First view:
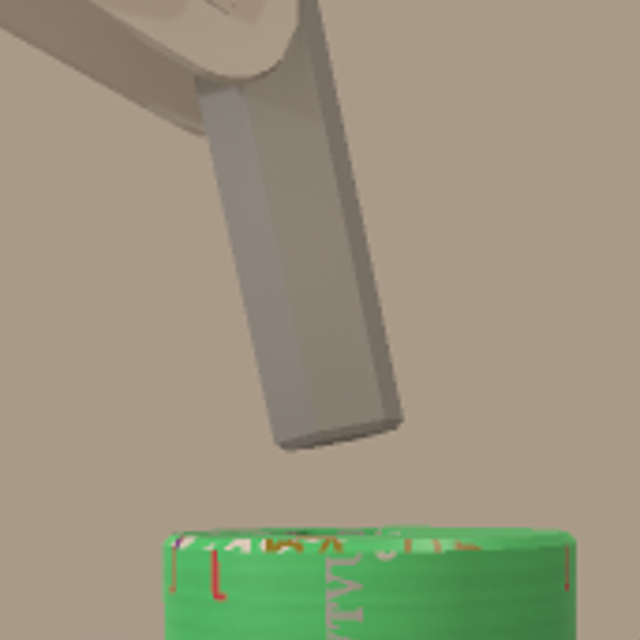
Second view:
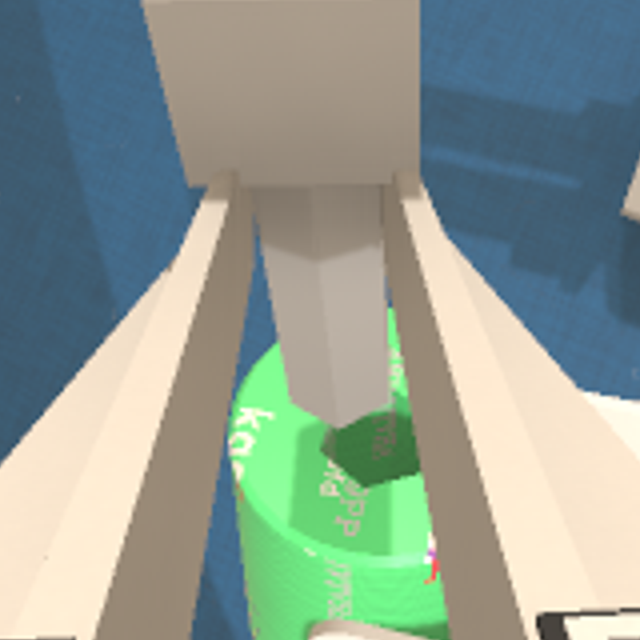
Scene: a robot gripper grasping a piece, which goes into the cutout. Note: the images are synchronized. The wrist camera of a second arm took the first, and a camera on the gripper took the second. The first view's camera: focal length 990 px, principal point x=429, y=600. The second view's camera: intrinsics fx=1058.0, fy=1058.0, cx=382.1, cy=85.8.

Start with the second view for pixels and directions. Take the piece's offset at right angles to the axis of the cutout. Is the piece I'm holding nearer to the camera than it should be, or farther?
It's farther than it should be.
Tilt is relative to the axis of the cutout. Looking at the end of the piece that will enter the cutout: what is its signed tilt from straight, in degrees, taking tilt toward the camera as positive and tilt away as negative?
-11°
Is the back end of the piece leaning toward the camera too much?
Yes
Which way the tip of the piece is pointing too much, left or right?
It points too much to the right.
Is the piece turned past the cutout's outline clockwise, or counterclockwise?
counterclockwise
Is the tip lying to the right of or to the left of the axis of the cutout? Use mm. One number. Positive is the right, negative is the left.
-6.7
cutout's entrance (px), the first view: x=342, y=532
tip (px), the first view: x=341, y=440
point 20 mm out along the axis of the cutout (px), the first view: x=340, y=388
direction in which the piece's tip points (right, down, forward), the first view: [0.20, 0.97, 0.12]
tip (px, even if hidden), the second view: x=341, y=380
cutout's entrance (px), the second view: x=379, y=435
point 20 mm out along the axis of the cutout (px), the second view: x=379, y=361
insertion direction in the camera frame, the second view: [-0.01, 0.82, 0.57]
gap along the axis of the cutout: 13.3 mm
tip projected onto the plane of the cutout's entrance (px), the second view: x=342, y=428
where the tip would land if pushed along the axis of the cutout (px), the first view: x=343, y=530
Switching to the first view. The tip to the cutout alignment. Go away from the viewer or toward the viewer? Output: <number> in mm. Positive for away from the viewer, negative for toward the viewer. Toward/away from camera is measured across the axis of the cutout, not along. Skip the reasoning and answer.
-6.9
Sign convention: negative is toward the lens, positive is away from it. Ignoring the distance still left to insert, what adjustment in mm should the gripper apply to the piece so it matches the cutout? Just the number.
-6.9
